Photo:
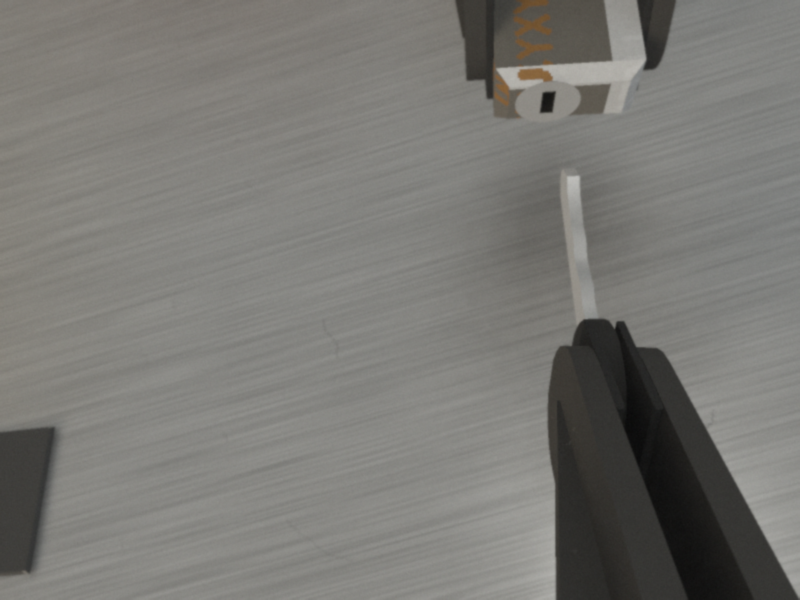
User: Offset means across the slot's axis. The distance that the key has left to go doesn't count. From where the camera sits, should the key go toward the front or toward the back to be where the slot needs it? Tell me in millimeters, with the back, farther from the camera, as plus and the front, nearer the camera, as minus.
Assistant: -2.7 mm

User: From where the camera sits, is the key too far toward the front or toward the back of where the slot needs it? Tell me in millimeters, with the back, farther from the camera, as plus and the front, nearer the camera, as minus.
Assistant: +2.7 mm

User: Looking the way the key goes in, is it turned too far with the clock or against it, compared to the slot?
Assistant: With it

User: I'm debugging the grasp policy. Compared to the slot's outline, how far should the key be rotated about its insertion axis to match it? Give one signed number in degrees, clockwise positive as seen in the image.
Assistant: -5°

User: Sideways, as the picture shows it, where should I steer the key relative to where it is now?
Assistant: Further left

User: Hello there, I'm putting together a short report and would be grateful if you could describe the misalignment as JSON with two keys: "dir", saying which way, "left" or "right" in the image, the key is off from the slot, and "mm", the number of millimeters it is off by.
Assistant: {"dir": "right", "mm": 2.4}

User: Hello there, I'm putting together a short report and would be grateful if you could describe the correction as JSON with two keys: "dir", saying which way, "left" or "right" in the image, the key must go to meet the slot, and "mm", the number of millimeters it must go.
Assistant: {"dir": "left", "mm": 2.4}
